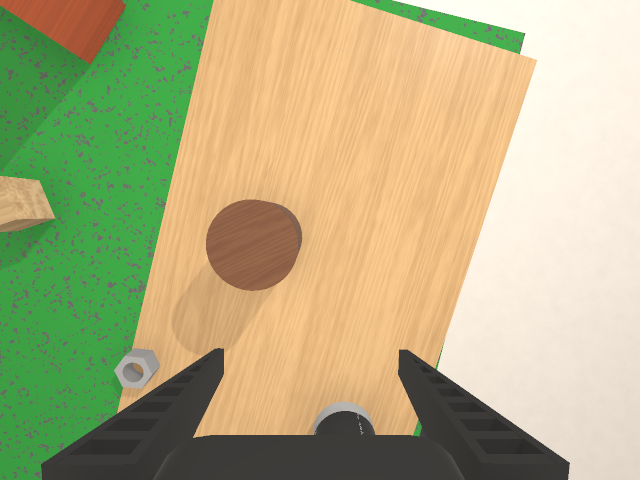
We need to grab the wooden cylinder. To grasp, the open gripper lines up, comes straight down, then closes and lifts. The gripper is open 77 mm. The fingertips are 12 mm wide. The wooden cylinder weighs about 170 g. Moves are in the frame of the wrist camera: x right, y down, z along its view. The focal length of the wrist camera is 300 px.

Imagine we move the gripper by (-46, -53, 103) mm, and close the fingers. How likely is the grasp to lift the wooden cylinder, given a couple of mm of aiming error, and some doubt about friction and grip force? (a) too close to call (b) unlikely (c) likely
c

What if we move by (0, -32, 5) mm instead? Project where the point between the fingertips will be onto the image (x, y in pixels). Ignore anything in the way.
(312, 286)

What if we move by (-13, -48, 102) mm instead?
(298, 247)

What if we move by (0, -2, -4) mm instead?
(311, 359)

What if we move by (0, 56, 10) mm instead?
(312, 471)

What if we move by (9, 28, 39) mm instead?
(329, 383)

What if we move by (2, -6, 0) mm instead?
(316, 348)

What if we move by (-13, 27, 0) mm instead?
(281, 421)

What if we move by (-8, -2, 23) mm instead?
(296, 339)
